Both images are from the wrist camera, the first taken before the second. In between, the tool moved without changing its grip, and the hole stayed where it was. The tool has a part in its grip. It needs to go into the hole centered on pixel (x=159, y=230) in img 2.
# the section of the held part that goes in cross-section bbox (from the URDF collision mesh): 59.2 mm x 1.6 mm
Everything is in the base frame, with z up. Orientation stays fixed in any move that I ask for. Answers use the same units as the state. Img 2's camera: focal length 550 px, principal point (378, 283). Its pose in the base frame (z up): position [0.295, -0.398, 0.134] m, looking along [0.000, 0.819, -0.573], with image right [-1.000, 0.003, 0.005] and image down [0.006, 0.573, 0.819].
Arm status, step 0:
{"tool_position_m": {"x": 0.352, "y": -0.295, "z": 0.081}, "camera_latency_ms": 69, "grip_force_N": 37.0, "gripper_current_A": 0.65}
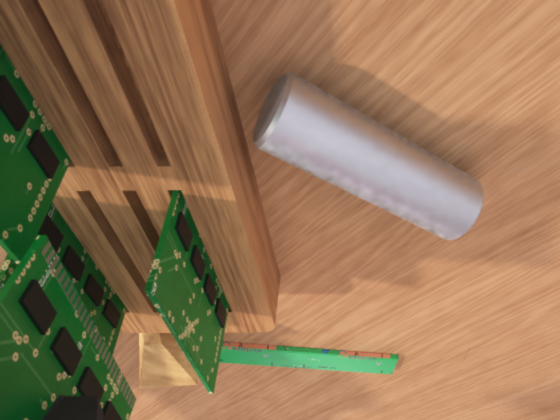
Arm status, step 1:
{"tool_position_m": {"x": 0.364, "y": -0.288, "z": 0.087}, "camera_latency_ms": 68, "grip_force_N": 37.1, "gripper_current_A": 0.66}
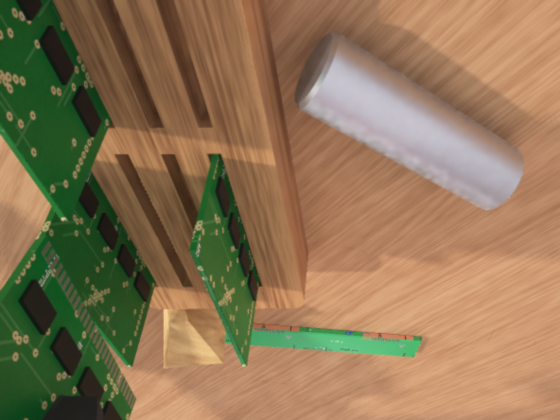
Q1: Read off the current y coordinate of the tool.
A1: -0.288
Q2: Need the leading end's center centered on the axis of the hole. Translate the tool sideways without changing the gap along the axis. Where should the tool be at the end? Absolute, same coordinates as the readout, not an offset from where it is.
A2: {"x": 0.363, "y": -0.274, "z": 0.087}
